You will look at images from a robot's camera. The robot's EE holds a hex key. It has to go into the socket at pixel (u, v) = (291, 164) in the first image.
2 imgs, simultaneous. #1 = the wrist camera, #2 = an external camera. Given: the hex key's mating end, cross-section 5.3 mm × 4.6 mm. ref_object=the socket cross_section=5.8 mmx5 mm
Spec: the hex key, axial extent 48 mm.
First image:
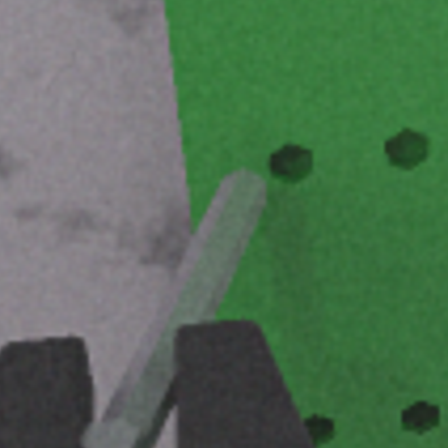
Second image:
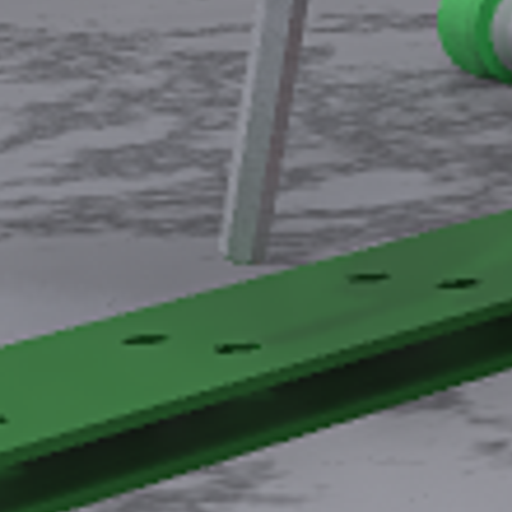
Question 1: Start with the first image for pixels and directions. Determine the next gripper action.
Tilt the hex key's tail end 17 deg right, pivoting on its tip. Move the hex key 5.3 mm right and 4.3 mm away from the camera. Then push it straight in.
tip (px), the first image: [245, 187]
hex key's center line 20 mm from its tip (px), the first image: [194, 294]
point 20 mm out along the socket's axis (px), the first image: [306, 260]
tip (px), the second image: [241, 257]
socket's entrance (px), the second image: [237, 348]
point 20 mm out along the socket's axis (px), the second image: [222, 163]
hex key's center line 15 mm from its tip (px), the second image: [263, 121]
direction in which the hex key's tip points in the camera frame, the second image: [-0.18, 0.84, 0.51]
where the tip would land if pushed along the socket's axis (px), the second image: [249, 358]
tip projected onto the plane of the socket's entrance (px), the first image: [240, 137]
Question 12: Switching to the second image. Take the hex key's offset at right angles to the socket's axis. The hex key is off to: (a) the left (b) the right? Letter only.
b
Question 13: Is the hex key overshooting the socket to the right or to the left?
right
